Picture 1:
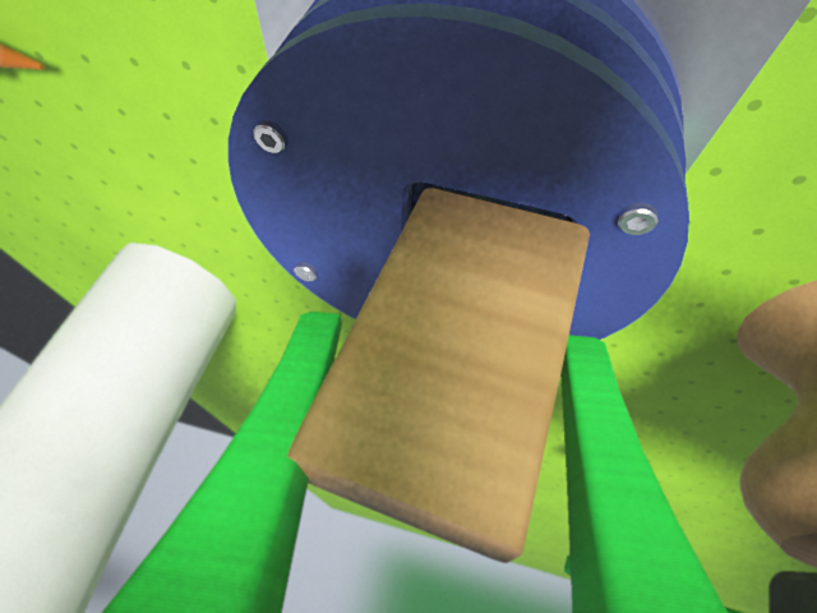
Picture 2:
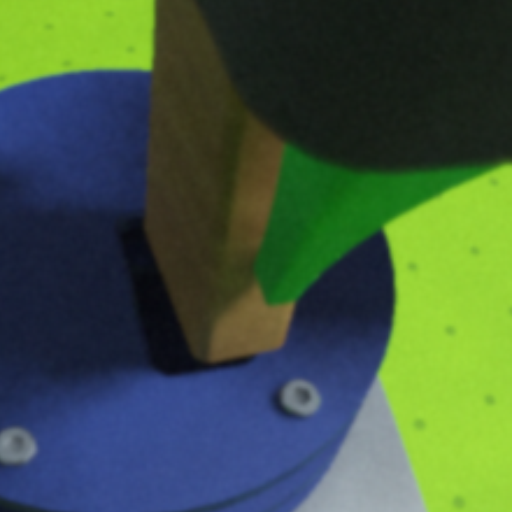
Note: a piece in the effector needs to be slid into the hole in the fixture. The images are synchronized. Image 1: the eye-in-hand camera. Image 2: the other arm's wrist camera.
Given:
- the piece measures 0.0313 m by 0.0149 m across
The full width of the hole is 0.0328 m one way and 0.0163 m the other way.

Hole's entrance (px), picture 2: (183, 283)
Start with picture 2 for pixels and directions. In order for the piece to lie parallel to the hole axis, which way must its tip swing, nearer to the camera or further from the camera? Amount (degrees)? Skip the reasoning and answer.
Further, 5°
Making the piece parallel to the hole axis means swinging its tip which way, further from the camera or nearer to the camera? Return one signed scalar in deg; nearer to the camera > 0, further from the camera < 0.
-5
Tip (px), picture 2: (211, 280)
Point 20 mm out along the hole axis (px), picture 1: (463, 310)
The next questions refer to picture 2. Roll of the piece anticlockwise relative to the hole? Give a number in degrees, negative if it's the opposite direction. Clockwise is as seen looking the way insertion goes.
3
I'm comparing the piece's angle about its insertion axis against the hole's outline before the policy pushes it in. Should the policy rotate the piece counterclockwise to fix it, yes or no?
No.
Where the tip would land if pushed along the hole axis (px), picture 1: (501, 221)
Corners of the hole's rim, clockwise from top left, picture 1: (407, 182), (578, 221), (551, 273), (405, 237)
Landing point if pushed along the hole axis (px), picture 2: (209, 293)
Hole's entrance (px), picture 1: (483, 230)
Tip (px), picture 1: (497, 234)
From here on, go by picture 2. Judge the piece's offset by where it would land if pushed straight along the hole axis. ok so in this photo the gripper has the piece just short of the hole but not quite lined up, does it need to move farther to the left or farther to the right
farther to the left
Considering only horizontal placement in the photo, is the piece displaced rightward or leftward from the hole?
It's displaced rightward.
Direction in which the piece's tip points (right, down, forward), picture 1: [0.35, -0.78, 0.52]
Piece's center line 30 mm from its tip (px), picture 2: (231, 134)
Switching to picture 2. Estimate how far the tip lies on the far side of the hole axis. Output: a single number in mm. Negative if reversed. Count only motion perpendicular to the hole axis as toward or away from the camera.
-1.4
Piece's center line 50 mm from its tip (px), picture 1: (405, 491)
